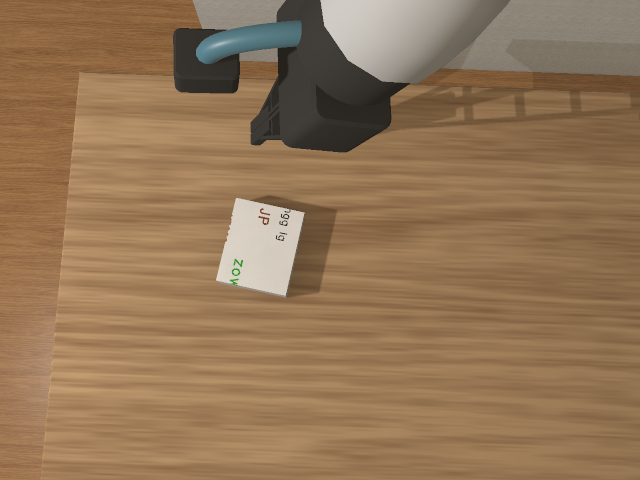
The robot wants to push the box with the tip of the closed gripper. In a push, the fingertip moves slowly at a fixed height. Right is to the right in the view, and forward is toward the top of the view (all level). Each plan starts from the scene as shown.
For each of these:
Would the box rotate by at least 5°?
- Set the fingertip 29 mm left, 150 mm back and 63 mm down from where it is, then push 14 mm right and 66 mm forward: Yes.
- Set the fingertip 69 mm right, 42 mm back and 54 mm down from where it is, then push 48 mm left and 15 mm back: Yes.
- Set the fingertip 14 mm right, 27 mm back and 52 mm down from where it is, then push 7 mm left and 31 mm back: No.
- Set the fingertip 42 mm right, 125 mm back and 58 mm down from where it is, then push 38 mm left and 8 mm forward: Yes.
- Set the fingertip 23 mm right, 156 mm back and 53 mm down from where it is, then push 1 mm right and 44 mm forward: Yes.
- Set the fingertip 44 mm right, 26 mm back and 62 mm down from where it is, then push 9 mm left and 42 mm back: Yes.
